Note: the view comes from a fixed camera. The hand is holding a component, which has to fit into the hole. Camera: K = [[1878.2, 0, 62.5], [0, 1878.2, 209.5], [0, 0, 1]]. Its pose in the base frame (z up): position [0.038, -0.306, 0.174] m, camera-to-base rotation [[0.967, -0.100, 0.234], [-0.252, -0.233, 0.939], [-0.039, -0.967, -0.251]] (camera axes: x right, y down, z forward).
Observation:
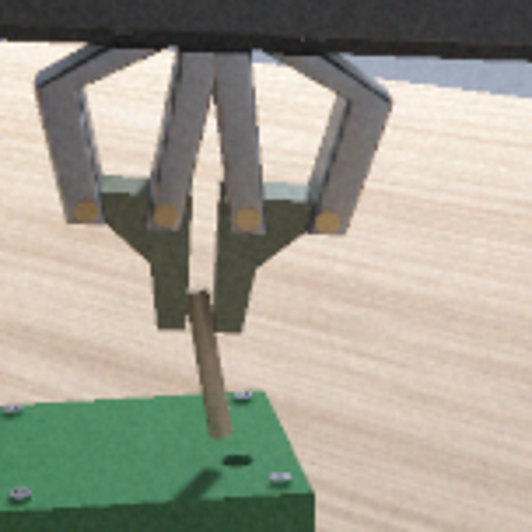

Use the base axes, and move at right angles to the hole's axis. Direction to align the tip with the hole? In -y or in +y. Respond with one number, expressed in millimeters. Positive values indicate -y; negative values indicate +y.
1.8
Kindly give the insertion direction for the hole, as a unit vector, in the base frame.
[0.00, 0.00, -1.00]
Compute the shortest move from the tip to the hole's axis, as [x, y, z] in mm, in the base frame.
[2.5, -1.8, 0.0]
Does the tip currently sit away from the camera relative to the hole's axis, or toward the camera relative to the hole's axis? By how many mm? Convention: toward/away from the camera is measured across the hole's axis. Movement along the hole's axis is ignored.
0.9 mm away
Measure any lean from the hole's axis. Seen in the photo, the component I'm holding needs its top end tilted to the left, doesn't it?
No
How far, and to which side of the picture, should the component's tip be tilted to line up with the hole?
8° to the left
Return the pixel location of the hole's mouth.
(236, 460)
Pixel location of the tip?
(221, 434)
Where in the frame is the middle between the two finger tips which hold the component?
(198, 321)
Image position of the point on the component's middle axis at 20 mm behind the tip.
(204, 338)
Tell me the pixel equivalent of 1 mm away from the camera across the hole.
1.9
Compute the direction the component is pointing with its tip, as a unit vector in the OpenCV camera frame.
[0.18, 0.96, 0.20]
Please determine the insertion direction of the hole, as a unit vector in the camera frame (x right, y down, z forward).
[0.04, 0.97, 0.25]
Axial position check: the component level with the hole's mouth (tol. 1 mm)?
No
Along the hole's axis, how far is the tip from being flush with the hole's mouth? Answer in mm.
5.2 mm
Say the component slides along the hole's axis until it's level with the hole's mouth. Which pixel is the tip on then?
(221, 458)
